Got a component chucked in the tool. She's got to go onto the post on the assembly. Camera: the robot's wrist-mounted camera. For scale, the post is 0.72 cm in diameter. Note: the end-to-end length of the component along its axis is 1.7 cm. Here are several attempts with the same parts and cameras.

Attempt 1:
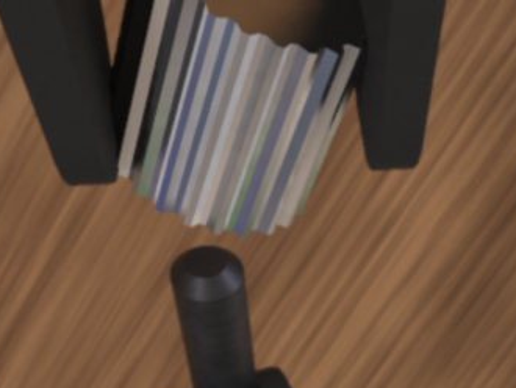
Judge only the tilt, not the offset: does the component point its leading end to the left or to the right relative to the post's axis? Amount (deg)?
left, 21°
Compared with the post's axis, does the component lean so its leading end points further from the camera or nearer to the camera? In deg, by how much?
nearer, 1°

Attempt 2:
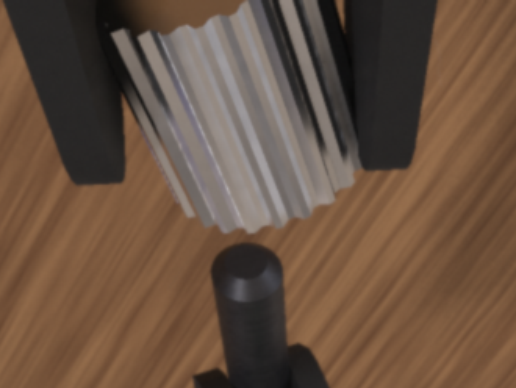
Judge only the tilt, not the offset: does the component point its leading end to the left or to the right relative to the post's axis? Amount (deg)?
right, 15°
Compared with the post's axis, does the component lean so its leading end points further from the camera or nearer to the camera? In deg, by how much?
nearer, 12°

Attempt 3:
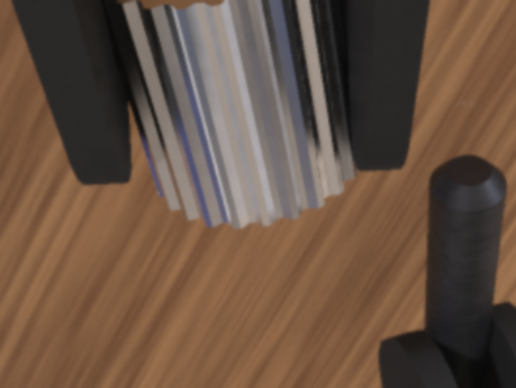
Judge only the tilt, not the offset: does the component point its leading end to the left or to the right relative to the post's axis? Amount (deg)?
right, 5°
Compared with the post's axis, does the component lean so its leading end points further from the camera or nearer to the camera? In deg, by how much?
nearer, 8°

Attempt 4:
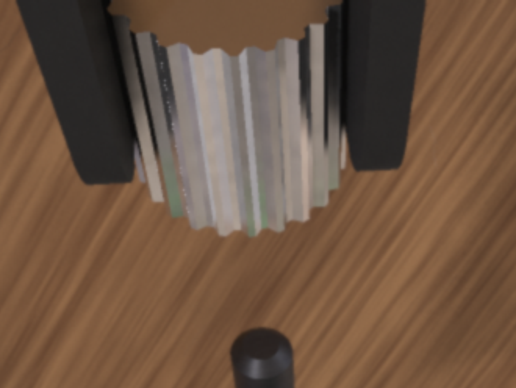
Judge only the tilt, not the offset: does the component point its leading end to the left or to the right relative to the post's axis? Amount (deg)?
0°
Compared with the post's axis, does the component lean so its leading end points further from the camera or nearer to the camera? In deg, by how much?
0°

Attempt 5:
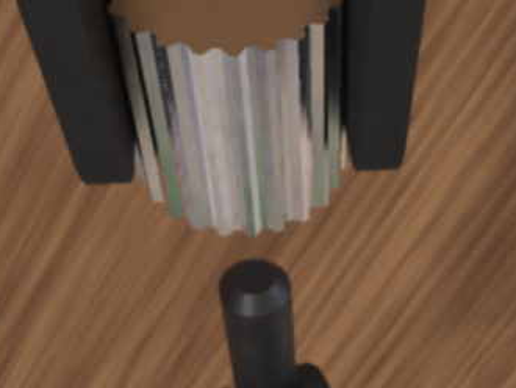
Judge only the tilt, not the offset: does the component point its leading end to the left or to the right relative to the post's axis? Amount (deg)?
0°
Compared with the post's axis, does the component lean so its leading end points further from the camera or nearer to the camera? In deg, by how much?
nearer, 1°

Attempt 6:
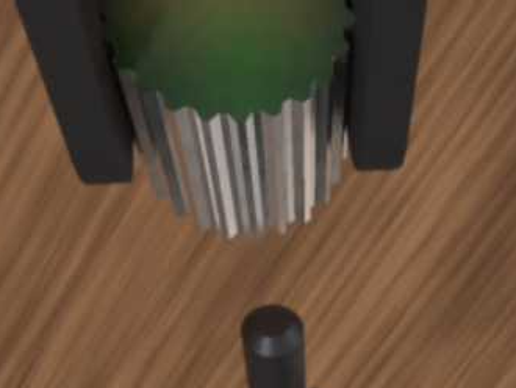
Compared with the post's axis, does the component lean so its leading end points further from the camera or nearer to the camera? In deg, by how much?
further, 14°

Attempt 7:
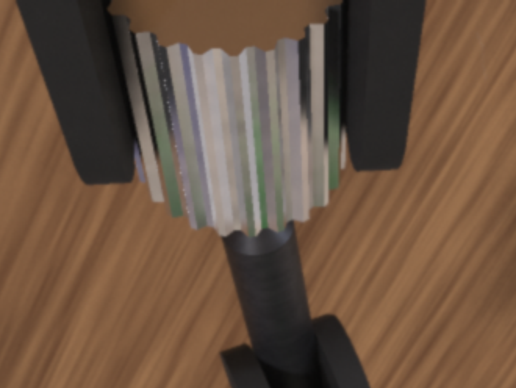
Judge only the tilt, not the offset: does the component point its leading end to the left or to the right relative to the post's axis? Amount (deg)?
left, 5°

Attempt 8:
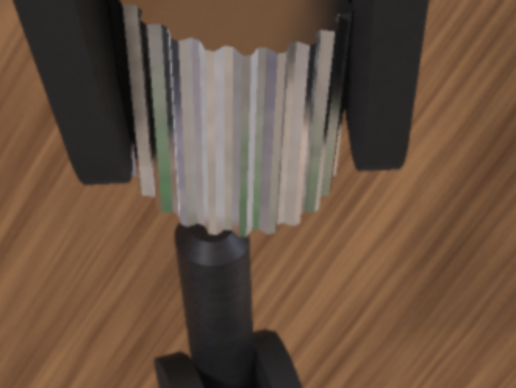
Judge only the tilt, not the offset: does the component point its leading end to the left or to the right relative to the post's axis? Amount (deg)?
left, 3°
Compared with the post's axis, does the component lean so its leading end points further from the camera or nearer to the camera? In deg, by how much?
0°
